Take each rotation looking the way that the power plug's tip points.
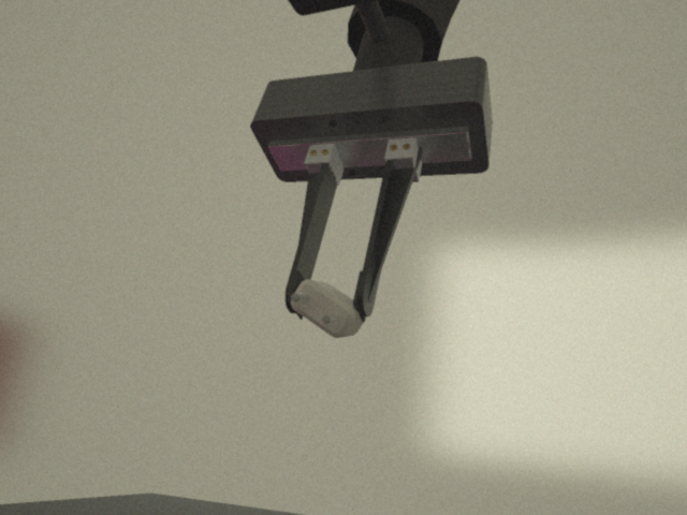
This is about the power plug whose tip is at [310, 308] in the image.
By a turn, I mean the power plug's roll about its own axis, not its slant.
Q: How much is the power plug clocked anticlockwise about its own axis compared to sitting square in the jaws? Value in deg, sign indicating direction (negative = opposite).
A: 31
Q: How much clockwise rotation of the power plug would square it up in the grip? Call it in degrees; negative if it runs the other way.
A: 31
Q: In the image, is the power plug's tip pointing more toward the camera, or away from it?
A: Toward
